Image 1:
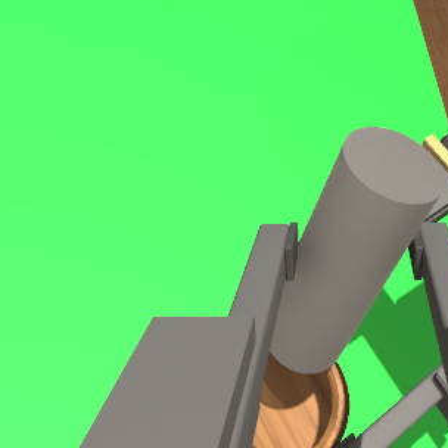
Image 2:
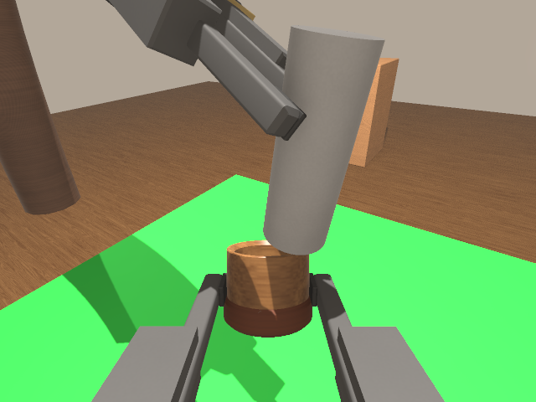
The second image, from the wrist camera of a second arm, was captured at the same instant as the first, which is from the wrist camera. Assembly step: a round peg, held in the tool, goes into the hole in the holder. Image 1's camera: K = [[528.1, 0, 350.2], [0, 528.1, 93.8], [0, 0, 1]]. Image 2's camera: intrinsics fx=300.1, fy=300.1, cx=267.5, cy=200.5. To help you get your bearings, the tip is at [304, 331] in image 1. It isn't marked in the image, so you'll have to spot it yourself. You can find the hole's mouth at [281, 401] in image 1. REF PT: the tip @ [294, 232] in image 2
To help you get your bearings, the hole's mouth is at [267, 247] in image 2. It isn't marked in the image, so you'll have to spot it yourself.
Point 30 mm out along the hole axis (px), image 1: [267, 397]
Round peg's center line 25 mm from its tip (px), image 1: [330, 282]
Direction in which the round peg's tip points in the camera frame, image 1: [-0.34, 0.79, 0.52]
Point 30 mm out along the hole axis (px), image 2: [267, 182]
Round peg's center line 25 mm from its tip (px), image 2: [305, 179]
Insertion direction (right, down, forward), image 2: [0.00, 1.00, 0.05]
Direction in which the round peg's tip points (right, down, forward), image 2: [-0.12, 0.82, 0.55]
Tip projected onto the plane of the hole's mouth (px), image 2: [294, 255]
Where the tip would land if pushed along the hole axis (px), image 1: [306, 335]
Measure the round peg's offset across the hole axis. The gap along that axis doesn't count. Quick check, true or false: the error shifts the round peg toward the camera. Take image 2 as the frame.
True
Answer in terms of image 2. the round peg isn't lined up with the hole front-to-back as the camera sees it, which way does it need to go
back, away from the camera
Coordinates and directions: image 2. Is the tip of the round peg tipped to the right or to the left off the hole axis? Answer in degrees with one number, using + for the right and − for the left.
-8
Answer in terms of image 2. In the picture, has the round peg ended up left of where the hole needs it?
No
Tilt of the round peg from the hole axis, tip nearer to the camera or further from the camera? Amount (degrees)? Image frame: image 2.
31 degrees further
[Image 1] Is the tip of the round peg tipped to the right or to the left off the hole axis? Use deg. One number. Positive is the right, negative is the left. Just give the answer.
-20
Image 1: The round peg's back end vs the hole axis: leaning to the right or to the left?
Right
